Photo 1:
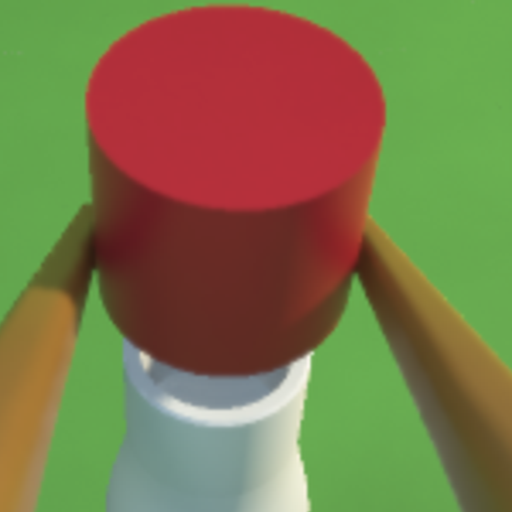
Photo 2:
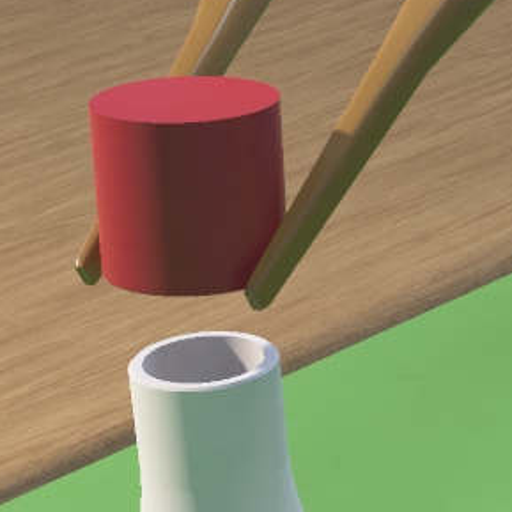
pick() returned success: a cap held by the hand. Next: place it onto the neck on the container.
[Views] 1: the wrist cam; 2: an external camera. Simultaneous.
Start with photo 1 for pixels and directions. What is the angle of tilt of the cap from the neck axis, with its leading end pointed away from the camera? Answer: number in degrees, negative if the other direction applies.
4

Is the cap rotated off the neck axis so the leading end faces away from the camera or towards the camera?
Away

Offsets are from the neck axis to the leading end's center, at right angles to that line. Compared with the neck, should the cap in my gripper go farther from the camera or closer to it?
It should go farther from the camera.

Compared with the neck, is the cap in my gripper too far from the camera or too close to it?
It's too close to the camera.

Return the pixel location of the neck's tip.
(217, 346)

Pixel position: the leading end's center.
(224, 272)

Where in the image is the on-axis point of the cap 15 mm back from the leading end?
(230, 181)

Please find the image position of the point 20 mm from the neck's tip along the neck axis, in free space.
(224, 233)

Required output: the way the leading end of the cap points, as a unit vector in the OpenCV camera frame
[-0.03, 0.75, 0.66]

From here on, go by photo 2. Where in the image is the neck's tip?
(203, 359)

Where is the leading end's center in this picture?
(196, 268)

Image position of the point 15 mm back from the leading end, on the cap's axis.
(190, 174)

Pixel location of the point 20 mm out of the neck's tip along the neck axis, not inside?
(190, 238)

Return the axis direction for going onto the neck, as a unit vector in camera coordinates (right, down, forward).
[0.03, 0.91, 0.41]

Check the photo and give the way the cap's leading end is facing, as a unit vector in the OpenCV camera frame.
[0.00, 0.94, 0.35]

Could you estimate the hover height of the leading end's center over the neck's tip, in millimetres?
15

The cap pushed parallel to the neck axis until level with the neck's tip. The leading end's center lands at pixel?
(206, 356)

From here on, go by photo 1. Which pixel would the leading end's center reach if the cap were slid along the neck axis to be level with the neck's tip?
(219, 352)
